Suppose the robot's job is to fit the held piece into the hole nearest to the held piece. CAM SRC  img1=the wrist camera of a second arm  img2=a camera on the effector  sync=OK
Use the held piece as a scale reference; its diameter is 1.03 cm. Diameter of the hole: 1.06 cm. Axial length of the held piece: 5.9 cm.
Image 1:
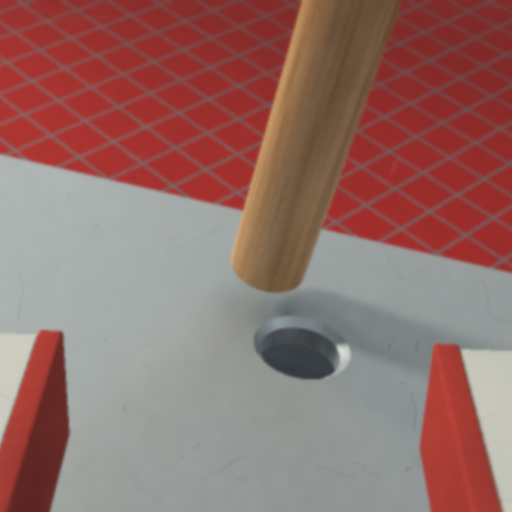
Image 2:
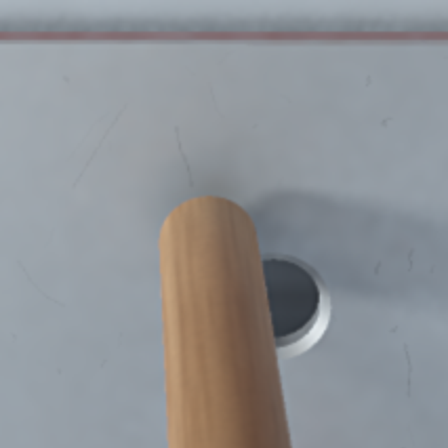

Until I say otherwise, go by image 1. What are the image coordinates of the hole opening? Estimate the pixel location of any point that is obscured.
[301, 346]
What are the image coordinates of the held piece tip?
[268, 265]
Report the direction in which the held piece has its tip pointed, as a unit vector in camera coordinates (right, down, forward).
[-0.17, 0.66, 0.74]
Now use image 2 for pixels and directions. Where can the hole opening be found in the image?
[272, 307]
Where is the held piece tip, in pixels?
[207, 241]
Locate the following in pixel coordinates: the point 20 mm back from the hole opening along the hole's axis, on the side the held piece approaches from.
[272, 386]
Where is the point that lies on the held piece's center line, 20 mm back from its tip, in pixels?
[218, 337]
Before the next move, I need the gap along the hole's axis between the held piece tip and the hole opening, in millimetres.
4.7
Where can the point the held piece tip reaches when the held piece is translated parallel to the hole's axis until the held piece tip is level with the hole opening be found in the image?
[209, 226]
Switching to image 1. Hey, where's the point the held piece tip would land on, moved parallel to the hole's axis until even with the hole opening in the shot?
[262, 293]
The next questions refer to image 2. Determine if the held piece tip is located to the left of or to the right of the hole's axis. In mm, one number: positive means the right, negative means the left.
-7.4
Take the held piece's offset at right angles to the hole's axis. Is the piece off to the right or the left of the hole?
It's off to the left.
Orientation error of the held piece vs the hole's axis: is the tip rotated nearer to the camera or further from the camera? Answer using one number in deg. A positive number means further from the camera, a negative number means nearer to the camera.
-6.2
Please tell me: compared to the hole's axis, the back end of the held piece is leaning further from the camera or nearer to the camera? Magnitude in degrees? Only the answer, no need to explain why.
6.2 deg further
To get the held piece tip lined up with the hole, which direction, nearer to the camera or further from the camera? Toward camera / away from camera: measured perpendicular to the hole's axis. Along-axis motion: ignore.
Further
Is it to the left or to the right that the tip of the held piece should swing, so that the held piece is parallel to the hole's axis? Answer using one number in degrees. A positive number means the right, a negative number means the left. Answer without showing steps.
5.1
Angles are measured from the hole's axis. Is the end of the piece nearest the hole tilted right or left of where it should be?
left
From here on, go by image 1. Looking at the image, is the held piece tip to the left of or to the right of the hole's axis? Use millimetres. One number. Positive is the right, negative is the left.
-6.7
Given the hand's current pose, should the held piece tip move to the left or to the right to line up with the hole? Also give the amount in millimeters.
6.7 mm right
